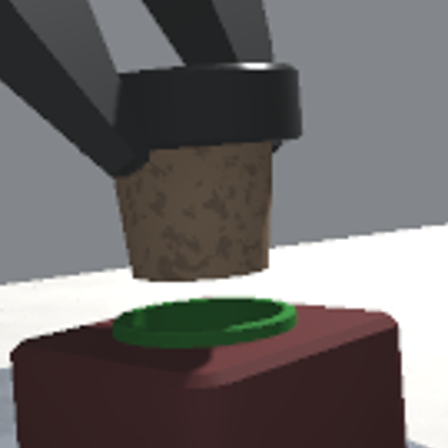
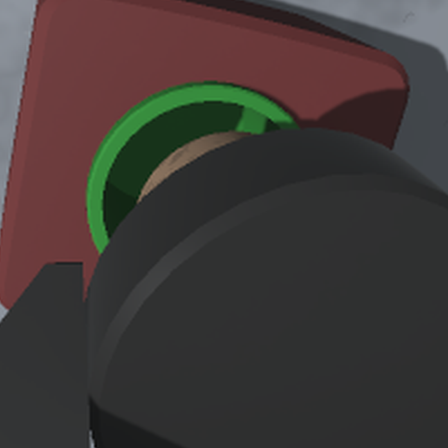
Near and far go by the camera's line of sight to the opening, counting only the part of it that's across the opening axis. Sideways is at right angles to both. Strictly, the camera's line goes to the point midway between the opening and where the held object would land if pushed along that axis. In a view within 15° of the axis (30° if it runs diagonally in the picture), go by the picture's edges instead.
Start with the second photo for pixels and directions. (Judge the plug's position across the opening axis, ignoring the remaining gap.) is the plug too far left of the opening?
no
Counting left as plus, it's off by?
-1 mm
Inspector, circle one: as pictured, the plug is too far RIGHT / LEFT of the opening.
Right
